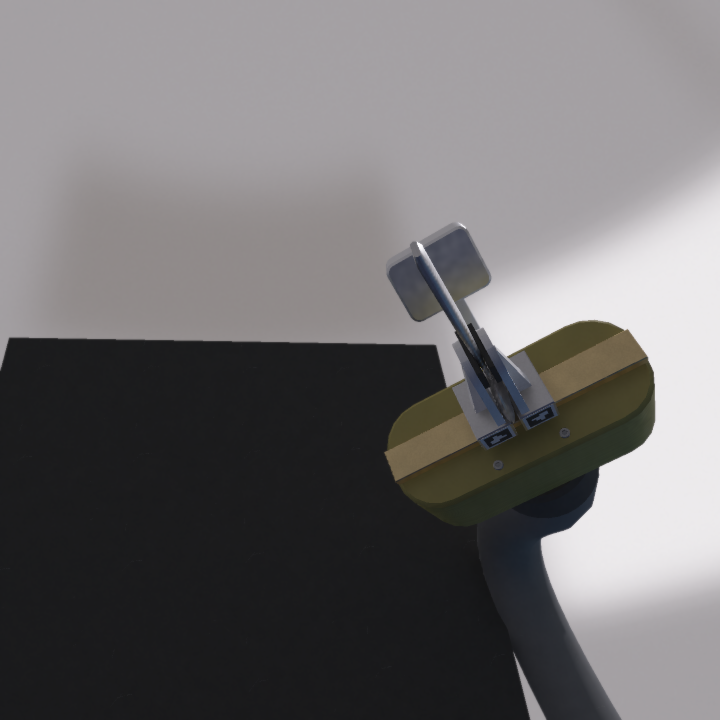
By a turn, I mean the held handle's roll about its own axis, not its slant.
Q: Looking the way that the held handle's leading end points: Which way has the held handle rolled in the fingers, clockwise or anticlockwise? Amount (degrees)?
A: anticlockwise, 6°
